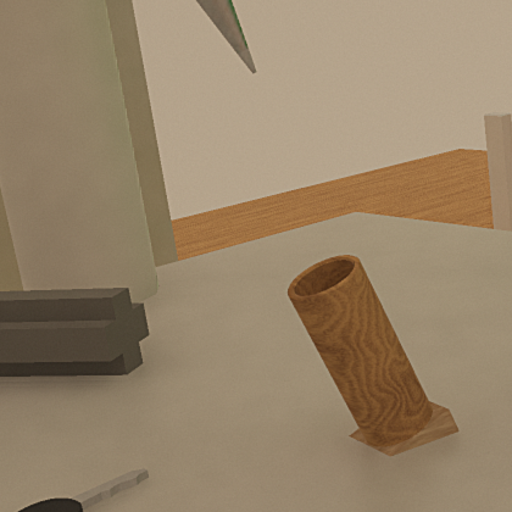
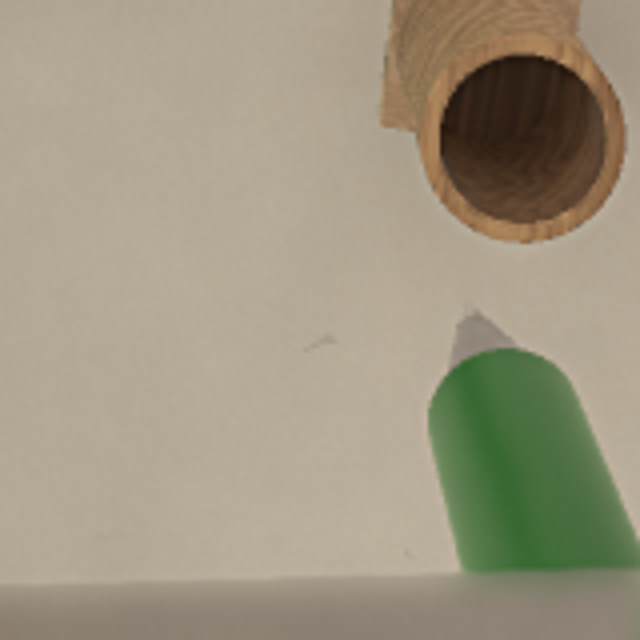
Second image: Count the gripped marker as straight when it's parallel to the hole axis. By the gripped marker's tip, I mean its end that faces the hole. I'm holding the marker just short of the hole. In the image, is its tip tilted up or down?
Up
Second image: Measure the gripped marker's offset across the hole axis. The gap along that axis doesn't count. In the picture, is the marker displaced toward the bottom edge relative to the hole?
Yes
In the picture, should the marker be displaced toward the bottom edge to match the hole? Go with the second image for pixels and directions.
No
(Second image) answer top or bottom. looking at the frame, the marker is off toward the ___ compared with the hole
bottom
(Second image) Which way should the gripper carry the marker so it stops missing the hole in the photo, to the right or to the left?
It should carry it to the right.
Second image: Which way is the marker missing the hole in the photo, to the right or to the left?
It's missing it to the left.
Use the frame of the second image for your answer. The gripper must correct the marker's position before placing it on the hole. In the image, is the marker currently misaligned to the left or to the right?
To the left
